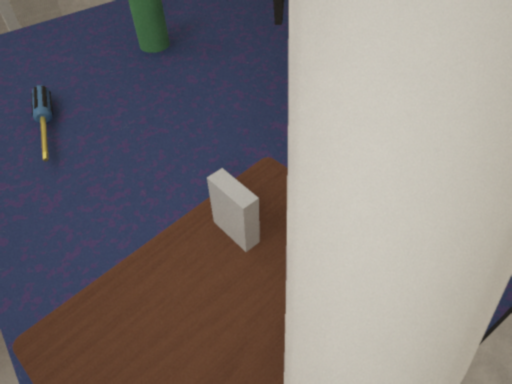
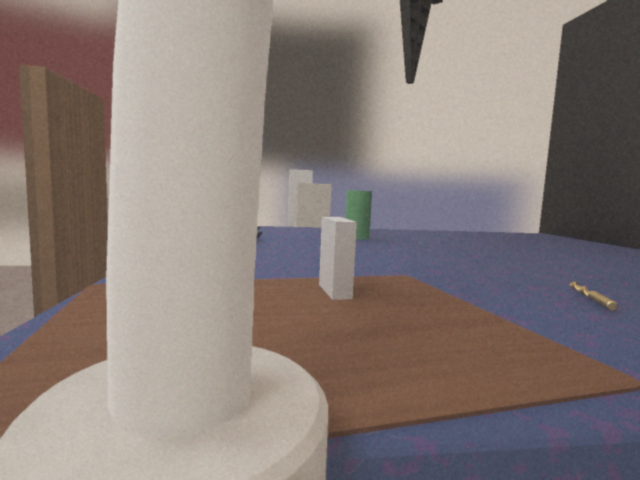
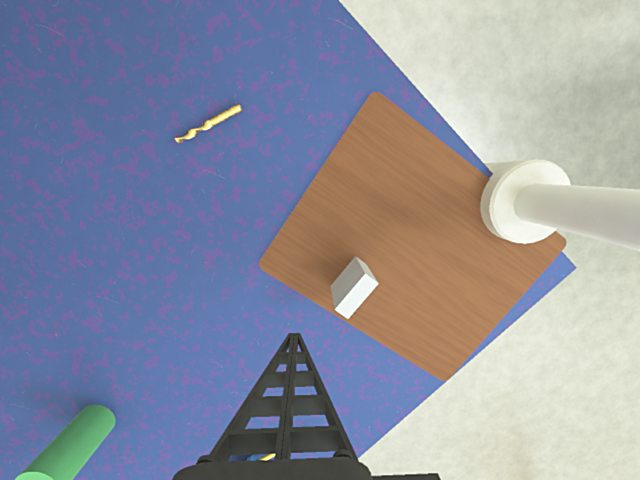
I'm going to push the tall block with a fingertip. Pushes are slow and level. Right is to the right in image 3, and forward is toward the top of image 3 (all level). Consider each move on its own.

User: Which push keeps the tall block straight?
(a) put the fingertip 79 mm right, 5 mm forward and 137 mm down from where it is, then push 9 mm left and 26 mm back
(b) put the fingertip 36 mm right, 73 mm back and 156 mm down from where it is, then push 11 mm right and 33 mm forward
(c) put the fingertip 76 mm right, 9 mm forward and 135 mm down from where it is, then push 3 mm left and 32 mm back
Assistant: (b)

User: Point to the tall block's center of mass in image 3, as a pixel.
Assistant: [352, 284]
